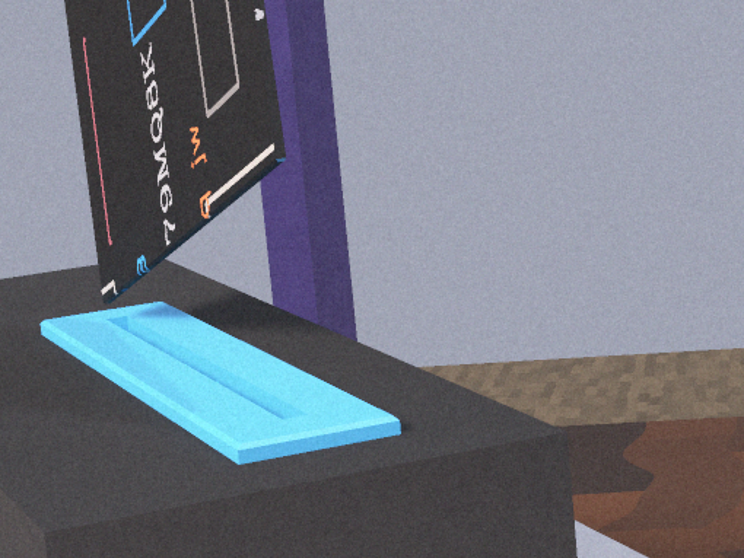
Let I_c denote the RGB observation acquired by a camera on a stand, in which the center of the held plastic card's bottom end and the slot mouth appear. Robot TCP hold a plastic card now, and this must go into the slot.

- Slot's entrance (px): [194, 361]
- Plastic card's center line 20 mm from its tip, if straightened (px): [158, 16]
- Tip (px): [184, 241]
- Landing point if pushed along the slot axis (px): [197, 360]

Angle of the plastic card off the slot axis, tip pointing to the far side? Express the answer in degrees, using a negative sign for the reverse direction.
-20
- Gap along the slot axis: 11.0 mm

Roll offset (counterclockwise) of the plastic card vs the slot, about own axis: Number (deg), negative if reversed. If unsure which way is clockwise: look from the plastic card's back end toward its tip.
3

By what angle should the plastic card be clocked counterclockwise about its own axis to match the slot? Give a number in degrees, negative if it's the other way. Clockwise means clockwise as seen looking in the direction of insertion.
-3
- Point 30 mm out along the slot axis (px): [156, 28]

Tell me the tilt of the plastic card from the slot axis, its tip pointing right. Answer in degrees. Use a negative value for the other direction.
1

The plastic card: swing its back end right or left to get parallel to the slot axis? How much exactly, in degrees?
Right, 1 degree
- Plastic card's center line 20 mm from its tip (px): [155, 27]
